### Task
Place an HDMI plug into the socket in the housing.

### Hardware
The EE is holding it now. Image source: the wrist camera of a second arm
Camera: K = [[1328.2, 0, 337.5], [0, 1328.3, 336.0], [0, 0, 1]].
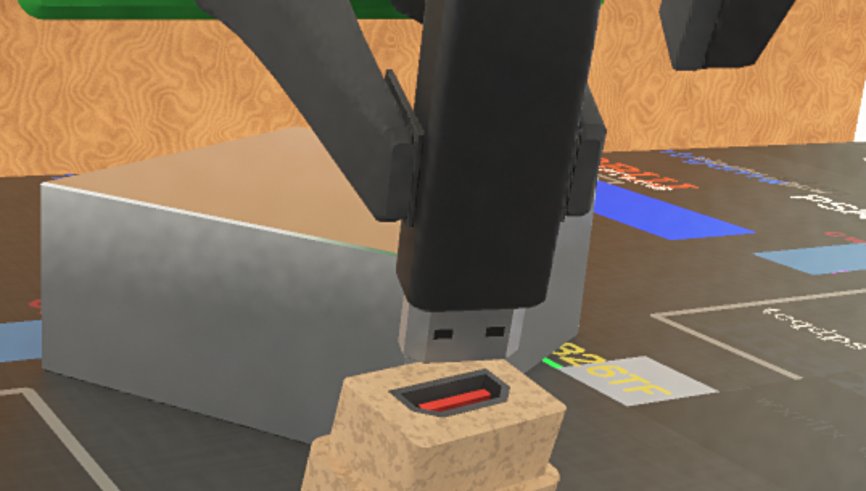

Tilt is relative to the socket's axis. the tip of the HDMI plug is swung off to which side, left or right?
right

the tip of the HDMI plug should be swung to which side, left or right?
left

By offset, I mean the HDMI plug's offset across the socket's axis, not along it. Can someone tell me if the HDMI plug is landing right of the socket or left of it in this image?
It's landing left of it.

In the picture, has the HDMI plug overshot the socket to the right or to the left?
It has overshot to the left.

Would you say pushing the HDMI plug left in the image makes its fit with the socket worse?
Yes

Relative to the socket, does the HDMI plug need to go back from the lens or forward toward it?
Back from the lens, 3.6 mm.

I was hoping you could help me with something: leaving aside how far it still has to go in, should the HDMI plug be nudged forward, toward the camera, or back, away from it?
back

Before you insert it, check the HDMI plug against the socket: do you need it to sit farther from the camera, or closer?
Farther

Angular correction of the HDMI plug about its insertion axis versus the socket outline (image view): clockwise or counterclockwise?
counterclockwise

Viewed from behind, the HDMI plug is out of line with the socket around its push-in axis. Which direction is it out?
Clockwise

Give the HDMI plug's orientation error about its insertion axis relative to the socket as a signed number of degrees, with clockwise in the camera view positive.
26°

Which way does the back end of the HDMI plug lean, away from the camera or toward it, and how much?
Toward the camera, 8 degrees.

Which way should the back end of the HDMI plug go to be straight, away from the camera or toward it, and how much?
Away from the camera, 8 degrees.
